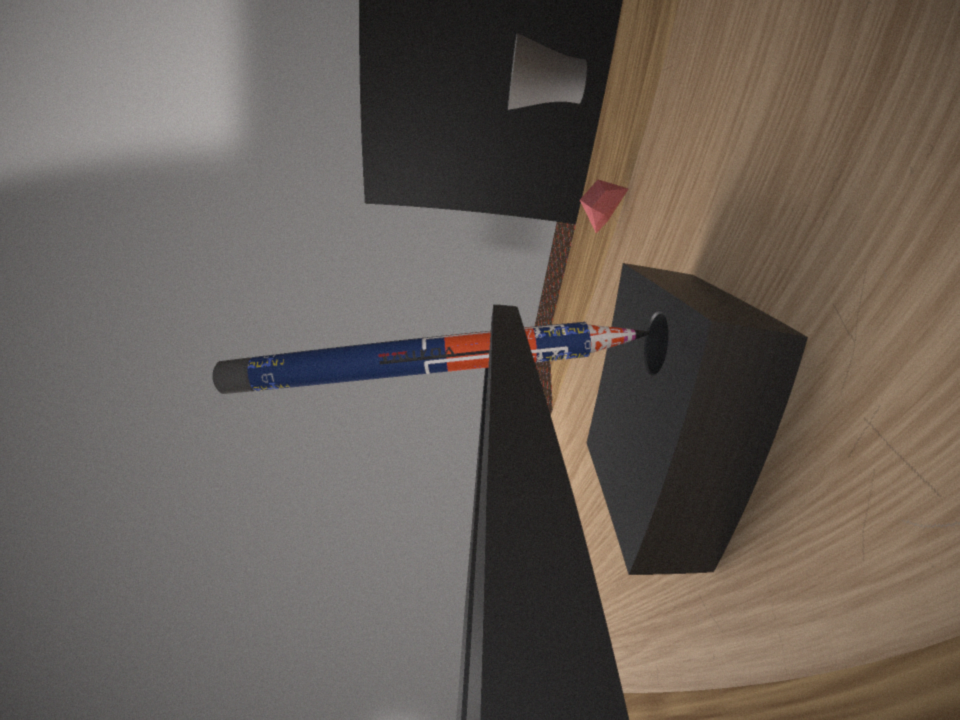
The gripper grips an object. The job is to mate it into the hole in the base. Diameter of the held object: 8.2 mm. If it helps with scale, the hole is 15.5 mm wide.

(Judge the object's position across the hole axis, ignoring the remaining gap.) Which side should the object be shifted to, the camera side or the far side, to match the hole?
The far side, 6.1 mm.
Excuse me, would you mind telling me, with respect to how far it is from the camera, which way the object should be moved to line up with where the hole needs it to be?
Farther from the camera
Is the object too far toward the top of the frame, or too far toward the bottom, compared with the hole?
Too far toward the top
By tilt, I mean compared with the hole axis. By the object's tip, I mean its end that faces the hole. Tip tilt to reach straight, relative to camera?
2° toward the camera.
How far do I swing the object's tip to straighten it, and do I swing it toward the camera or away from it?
2°, toward the camera
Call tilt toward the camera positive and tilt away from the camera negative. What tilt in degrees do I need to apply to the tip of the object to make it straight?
+2°
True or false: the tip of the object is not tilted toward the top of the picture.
False
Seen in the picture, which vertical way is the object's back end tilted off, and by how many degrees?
Down, 12°
